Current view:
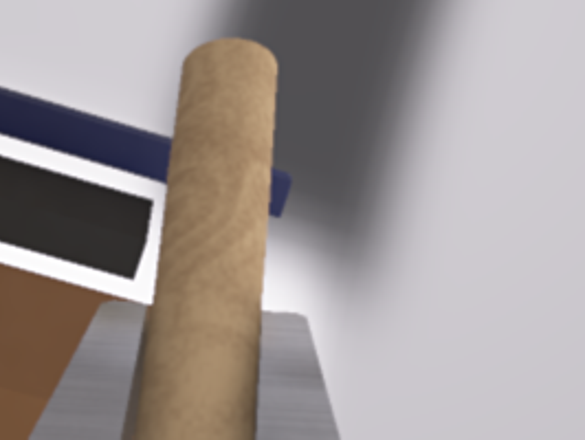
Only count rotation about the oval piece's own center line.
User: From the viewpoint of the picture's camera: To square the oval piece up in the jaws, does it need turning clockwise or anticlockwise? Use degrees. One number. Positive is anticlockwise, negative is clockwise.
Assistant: 12

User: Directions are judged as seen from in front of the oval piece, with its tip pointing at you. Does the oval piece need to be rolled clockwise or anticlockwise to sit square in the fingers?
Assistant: Clockwise

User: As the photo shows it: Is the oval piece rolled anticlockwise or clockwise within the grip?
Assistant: Clockwise
